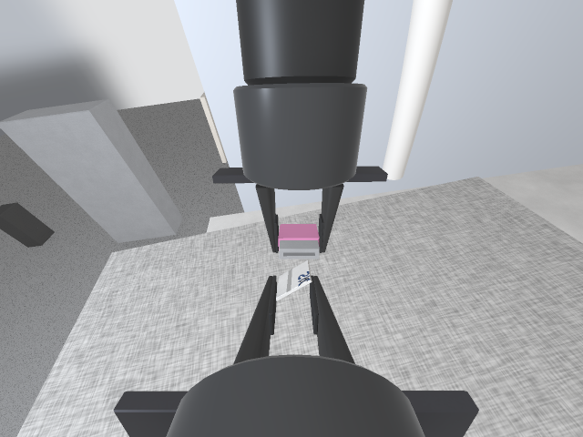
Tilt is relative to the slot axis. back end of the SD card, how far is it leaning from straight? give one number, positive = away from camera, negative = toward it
-15°
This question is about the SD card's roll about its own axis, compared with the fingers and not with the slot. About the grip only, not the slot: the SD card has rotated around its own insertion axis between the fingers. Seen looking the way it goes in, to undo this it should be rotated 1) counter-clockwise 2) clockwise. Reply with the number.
2
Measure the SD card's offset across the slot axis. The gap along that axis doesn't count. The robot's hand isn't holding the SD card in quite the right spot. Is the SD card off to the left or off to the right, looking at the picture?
It's off to the left.
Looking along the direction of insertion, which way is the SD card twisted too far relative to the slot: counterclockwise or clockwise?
counterclockwise
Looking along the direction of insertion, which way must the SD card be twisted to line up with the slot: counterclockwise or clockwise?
clockwise
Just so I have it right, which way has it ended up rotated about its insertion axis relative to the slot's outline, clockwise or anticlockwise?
Anticlockwise
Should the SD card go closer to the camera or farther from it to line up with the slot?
Closer
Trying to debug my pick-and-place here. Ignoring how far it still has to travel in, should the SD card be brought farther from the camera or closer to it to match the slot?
Closer
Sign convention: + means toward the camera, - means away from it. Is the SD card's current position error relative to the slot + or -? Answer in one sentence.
The error is -.
